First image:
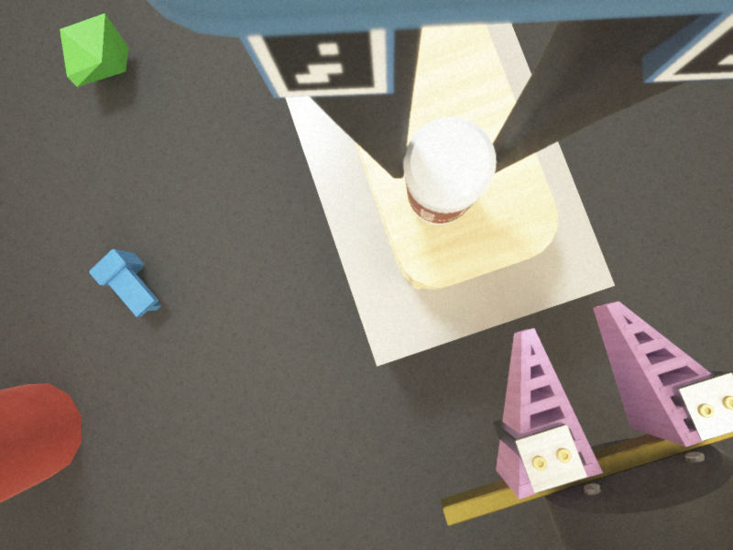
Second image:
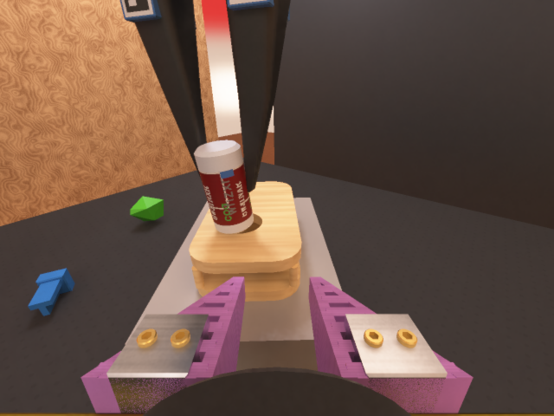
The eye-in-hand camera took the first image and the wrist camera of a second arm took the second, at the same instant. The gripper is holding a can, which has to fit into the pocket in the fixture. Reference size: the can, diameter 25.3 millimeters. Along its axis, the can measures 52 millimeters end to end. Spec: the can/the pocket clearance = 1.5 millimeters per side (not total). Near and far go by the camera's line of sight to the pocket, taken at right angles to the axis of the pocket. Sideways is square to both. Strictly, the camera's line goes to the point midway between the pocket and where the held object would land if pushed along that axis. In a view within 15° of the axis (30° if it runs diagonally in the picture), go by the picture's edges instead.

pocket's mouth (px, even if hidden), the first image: [442, 178]
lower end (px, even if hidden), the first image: [439, 193]
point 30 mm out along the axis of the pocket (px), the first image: [453, 151]
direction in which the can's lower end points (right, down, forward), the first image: [0.12, -0.03, 0.99]
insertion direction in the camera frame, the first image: [0.06, 0.07, 1.00]
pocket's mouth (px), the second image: [241, 222]
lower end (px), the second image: [235, 224]
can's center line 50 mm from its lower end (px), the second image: [217, 149]
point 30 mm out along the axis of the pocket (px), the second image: [237, 180]
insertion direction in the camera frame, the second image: [0.01, 0.89, 0.45]
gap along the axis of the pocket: 1.9 mm
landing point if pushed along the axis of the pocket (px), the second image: [235, 226]
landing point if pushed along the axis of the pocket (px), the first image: [438, 194]

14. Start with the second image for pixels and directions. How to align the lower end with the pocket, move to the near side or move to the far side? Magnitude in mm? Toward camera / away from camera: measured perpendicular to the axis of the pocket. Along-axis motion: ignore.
far side, 5.0 mm

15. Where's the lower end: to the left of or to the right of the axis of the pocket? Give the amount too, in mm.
left, 4.5 mm

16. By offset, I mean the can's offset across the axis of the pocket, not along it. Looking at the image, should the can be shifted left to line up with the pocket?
No

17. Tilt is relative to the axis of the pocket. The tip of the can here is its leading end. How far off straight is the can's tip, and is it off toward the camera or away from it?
3°, away from the camera

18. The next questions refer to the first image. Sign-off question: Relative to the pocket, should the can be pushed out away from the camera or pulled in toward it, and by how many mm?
Out away from the camera, 6.6 mm

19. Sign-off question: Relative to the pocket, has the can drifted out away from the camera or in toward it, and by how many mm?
In toward the camera, 6.6 mm
